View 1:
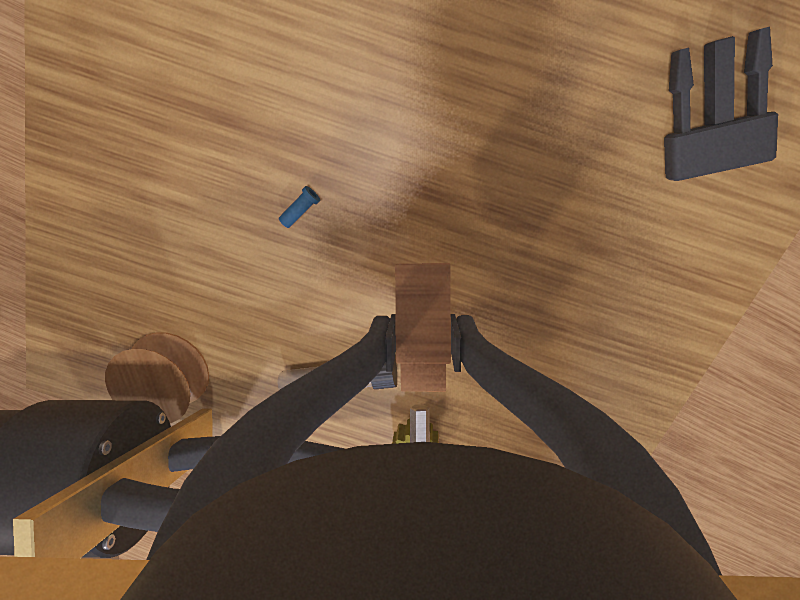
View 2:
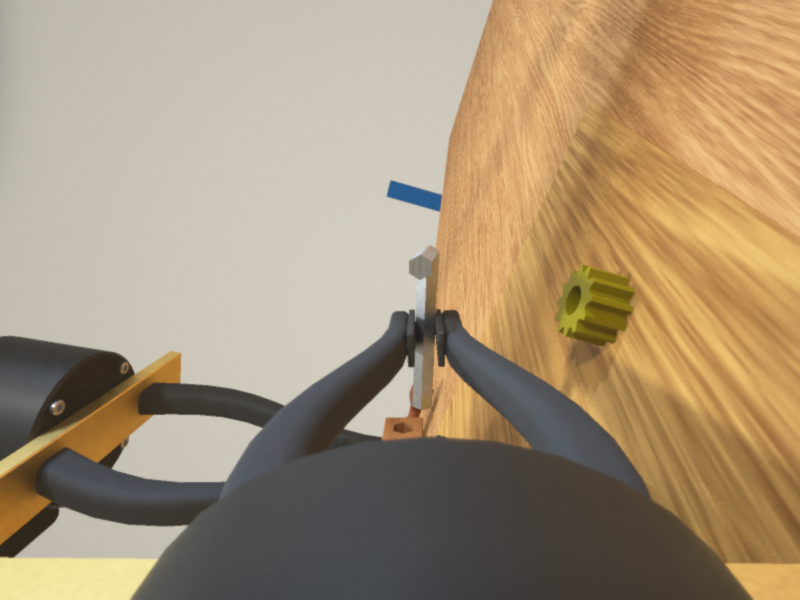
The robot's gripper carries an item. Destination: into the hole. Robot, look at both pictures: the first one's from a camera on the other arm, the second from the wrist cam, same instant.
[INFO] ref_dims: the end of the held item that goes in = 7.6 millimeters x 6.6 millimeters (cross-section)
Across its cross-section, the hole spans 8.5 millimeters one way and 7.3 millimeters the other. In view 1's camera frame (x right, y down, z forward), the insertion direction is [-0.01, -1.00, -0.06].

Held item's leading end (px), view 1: (419, 406)
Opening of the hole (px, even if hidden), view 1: (423, 386)
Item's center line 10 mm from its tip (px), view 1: (419, 432)
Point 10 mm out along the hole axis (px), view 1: (423, 413)
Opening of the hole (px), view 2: (403, 427)
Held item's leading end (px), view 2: (422, 405)
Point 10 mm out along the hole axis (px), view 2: (402, 403)
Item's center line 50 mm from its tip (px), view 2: (427, 269)
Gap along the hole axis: 9.8 mm
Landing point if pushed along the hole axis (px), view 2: (422, 429)
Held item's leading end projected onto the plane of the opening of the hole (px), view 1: (419, 381)
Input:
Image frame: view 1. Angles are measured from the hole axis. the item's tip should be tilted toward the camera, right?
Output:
no
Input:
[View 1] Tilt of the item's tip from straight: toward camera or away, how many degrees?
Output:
Toward, 3°
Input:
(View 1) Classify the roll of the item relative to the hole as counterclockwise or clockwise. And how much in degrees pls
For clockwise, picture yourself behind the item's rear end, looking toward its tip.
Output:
Clockwise, 8°
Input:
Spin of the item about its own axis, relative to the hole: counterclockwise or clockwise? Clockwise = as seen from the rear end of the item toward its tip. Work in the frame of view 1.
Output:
Clockwise
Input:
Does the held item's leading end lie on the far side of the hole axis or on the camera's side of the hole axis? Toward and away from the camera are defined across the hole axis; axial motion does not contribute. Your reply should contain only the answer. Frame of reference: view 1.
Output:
Far side
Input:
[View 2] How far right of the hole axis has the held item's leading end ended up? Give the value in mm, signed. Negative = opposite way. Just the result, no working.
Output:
7.0
